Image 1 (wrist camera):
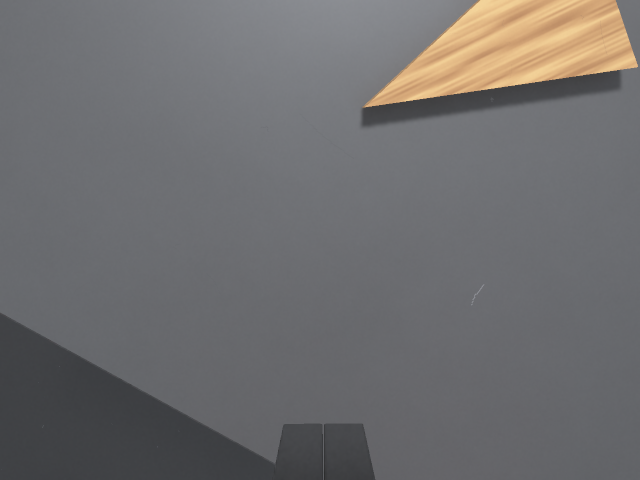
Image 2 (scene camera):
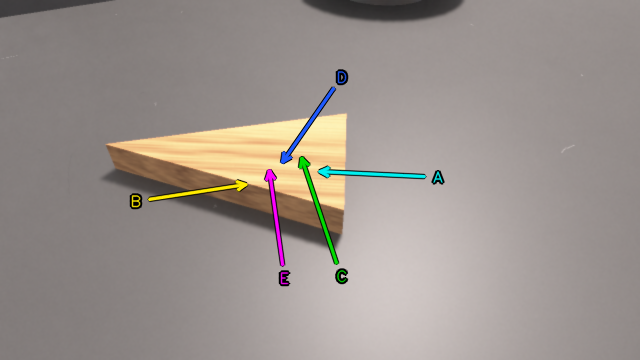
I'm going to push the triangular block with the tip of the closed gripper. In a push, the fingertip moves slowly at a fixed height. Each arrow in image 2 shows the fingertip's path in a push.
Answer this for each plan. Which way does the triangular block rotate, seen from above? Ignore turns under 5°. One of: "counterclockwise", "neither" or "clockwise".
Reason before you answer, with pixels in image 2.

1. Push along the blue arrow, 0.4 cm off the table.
Center of mass: (265, 163)
Path: (333, 88) to (282, 161)
Looking along the push, its line passes 0.5 cm left of the center of mass.
Pushing on the left turns it clockwise.
Answer: clockwise
